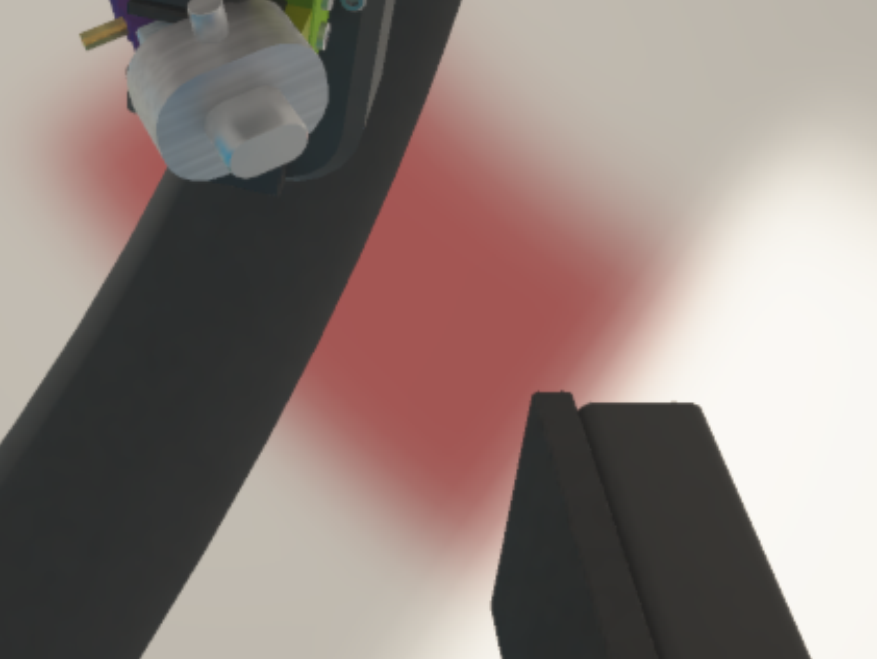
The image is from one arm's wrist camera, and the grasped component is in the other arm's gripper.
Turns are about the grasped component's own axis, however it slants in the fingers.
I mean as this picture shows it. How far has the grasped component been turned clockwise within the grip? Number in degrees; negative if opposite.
-15

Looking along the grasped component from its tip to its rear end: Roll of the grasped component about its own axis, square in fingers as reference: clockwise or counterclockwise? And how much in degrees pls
Counterclockwise, 15°

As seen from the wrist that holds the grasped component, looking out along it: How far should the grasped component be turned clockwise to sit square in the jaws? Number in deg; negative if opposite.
-15
